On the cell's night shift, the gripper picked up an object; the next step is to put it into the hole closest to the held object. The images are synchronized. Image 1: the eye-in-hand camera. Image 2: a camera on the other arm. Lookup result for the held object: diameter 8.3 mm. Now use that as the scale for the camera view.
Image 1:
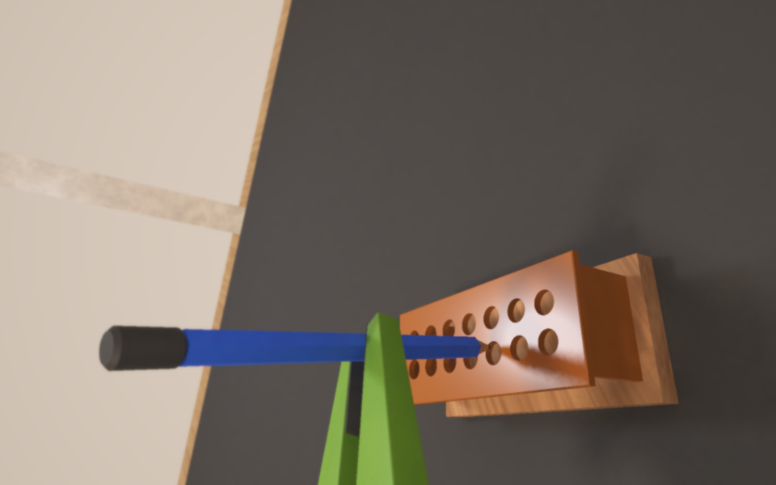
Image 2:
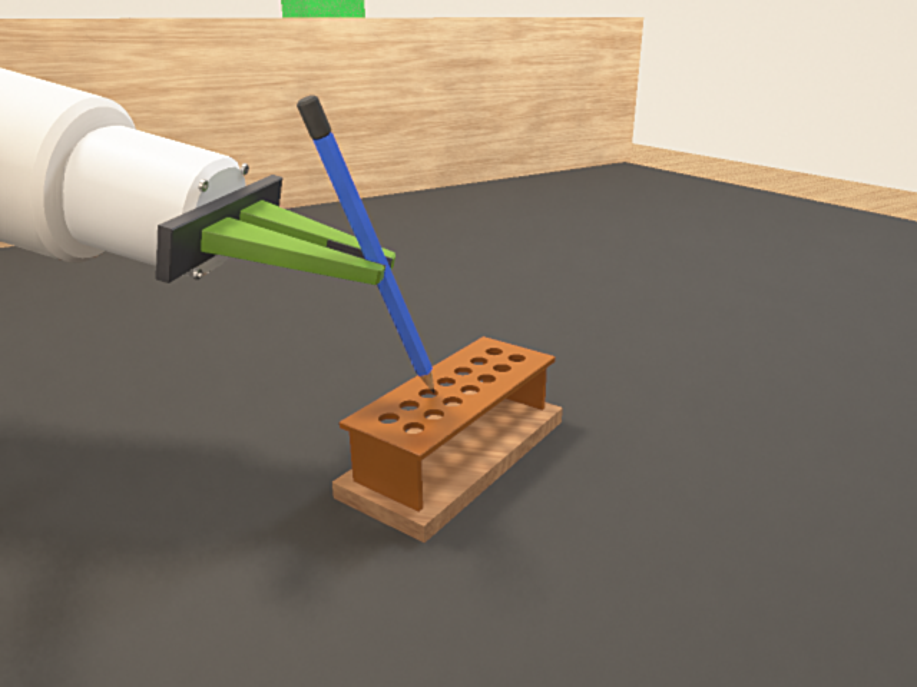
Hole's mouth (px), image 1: (493, 353)
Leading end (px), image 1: (490, 347)
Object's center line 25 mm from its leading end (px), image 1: (454, 347)
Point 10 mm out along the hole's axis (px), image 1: (473, 350)
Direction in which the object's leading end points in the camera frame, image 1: [0.64, 0.15, 0.75]
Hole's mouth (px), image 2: (428, 393)
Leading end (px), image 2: (434, 393)
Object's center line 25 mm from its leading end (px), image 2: (415, 351)
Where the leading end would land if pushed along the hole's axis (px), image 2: (434, 393)
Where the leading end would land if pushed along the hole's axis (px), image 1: (490, 347)

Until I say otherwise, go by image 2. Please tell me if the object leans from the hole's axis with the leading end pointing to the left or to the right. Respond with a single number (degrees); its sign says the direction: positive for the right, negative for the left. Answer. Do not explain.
18

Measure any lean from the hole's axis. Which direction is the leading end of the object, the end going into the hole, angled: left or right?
right

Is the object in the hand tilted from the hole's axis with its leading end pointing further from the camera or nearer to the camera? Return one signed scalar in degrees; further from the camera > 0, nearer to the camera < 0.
9

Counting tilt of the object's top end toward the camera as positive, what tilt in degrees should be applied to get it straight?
-9°

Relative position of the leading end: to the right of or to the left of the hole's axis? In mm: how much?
3 mm right

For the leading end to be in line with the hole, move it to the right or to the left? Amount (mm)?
3 mm left
